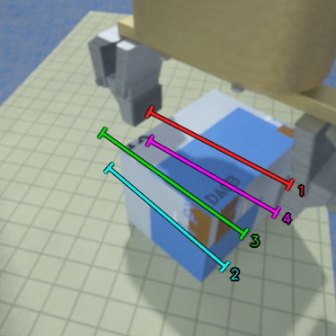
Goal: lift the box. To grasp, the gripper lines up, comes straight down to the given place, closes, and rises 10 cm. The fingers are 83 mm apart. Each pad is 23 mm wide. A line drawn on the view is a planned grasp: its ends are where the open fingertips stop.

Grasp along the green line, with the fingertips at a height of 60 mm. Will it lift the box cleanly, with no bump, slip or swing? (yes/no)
no
